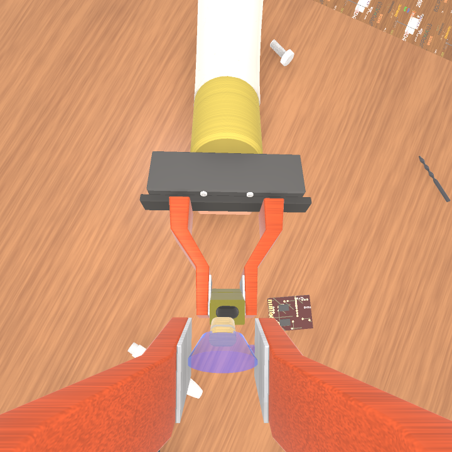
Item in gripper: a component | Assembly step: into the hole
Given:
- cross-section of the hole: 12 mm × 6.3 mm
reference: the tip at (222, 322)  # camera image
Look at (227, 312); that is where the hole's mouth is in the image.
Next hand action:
Move the component 2.7 mm right and 1.3 mm toward the camera. Then slide it straight in.
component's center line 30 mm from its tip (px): (222, 351)
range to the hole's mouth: 14.5 cm
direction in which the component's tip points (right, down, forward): [-0.02, 0.02, 1.00]
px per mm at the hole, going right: 1.8
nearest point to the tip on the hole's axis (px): (228, 319)
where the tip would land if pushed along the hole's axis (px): (222, 315)
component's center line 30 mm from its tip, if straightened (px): (223, 350)
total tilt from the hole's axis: 1°
